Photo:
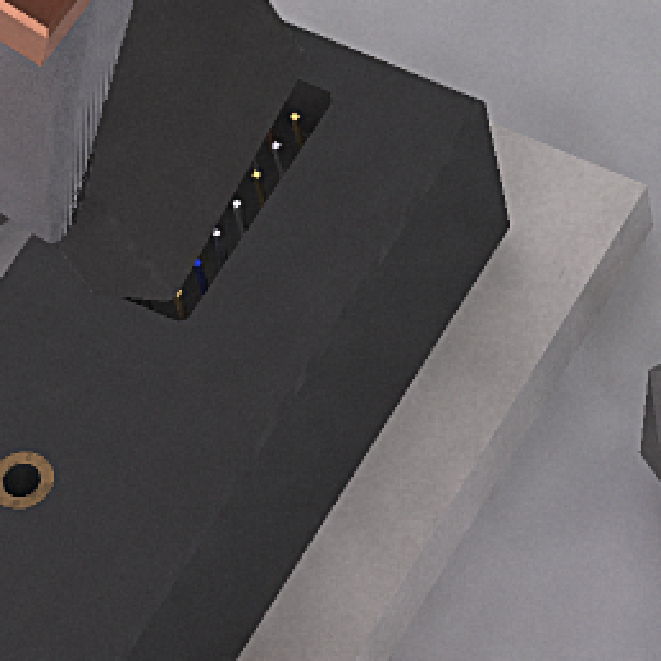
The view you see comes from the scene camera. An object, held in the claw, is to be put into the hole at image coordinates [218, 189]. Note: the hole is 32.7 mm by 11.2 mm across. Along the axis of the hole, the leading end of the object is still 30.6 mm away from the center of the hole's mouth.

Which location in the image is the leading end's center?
(202, 174)
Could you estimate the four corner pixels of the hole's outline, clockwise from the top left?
(250, 59), (337, 94), (184, 324), (95, 286)
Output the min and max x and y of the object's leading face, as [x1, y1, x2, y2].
[89, 52, 312, 303]
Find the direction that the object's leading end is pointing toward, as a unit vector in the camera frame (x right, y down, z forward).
[0.33, 0.66, 0.68]
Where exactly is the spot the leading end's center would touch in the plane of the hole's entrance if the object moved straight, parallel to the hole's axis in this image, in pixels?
(247, 326)
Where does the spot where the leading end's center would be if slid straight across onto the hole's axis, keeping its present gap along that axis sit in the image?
(172, 33)
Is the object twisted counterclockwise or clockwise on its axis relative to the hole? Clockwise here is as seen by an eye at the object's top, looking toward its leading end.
Counterclockwise
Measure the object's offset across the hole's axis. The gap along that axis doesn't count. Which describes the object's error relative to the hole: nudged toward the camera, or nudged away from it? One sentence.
It's nudged toward the camera.
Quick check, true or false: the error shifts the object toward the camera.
True
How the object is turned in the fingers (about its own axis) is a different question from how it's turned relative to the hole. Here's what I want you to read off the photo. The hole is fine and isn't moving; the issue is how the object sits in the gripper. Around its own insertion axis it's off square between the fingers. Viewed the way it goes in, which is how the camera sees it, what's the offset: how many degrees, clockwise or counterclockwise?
7.4 degrees counterclockwise
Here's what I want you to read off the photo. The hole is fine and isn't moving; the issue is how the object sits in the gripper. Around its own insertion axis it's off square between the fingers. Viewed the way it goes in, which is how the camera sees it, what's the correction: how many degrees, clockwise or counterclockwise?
7.4 degrees clockwise
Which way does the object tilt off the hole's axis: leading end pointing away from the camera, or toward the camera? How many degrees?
Toward, 15.2 deg
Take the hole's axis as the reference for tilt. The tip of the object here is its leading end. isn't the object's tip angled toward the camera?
yes
